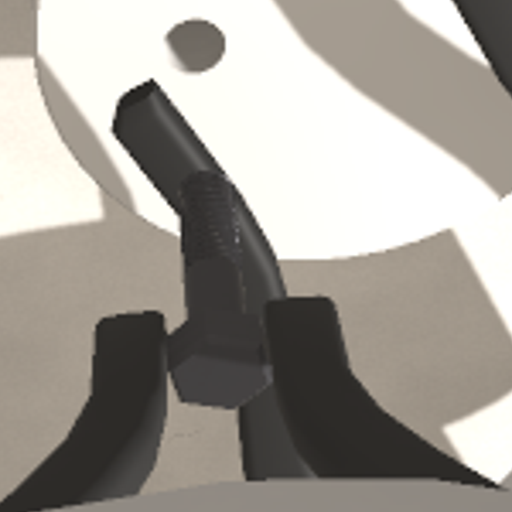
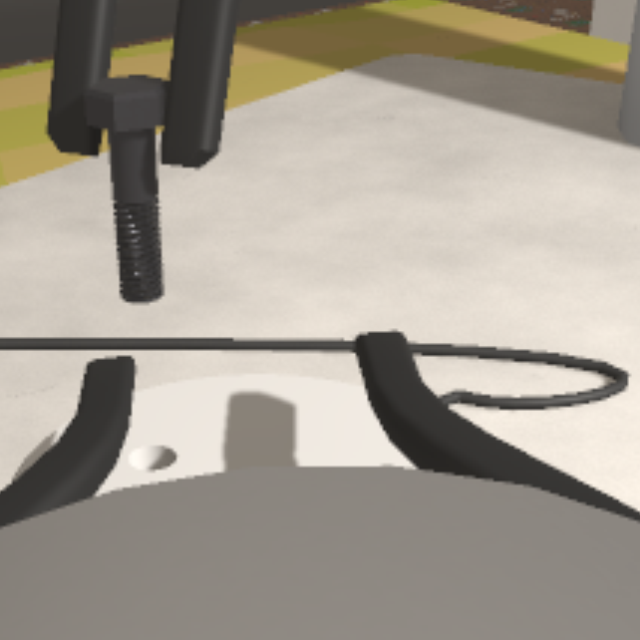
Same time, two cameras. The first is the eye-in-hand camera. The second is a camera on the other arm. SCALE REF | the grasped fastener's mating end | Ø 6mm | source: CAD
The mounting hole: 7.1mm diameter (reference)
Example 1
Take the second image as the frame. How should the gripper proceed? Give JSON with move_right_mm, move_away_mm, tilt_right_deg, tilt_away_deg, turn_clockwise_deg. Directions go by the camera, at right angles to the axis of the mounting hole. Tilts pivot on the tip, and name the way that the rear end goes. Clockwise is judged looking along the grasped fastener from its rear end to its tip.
{"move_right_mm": -0.1, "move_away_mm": -0.1, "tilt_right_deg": 0, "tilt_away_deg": 0, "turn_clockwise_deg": 0}
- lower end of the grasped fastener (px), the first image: [205, 191]
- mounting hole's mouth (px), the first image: [194, 46]
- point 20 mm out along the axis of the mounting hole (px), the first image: [203, 161]
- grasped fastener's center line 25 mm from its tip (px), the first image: [219, 363]
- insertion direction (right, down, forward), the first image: [-0.01, -0.80, 0.60]
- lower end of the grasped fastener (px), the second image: [142, 295]
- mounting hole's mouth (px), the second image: [152, 457]
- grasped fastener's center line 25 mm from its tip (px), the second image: [129, 99]
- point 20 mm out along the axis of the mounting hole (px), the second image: [144, 329]
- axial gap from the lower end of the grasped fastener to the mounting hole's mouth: 24.8 mm
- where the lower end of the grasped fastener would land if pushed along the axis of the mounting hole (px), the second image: [152, 457]
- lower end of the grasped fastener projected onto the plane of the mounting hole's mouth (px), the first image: [194, 46]
